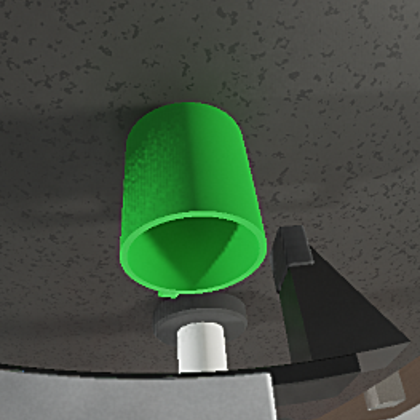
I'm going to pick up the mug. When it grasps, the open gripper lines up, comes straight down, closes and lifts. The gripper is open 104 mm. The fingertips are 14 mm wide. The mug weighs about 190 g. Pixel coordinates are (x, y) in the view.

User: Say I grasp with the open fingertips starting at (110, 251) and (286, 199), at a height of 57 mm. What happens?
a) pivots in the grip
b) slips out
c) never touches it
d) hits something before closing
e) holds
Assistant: e
